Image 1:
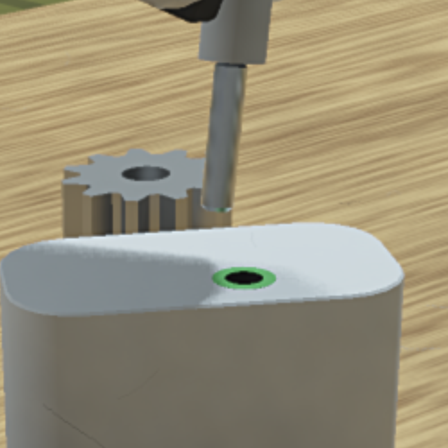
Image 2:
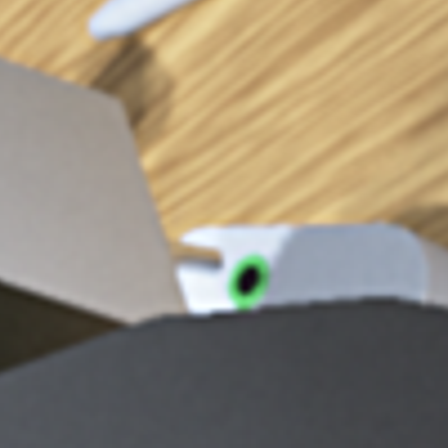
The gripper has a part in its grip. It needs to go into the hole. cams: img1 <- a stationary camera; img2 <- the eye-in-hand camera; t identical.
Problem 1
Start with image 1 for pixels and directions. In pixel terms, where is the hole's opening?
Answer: (244, 278)
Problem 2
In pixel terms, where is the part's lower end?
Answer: (216, 210)
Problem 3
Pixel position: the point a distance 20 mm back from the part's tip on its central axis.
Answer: (233, 43)
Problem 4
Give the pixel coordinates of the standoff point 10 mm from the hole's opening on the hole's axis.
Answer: (245, 201)
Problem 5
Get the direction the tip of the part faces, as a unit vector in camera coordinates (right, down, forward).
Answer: [-0.06, 0.97, 0.24]
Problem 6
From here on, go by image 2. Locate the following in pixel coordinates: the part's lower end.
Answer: (218, 263)
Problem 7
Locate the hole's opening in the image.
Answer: (248, 280)
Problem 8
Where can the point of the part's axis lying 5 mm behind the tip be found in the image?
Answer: (187, 257)
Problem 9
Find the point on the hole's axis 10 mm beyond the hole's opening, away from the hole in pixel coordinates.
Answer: (195, 257)
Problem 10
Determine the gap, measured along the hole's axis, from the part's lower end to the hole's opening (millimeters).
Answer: 8.9 mm
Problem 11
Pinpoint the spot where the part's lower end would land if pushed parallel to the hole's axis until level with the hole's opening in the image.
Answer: (265, 283)
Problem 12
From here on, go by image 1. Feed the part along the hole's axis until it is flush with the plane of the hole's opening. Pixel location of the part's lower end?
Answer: (215, 278)
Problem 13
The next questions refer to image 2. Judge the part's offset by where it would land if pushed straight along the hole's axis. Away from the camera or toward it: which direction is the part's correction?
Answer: Away from the camera.
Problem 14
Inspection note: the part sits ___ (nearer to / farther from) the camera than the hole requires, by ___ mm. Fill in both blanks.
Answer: Nearer to, 3.4 mm
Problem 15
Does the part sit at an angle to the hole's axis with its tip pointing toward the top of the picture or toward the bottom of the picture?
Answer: up
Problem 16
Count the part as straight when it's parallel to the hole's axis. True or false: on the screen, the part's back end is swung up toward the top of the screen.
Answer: False
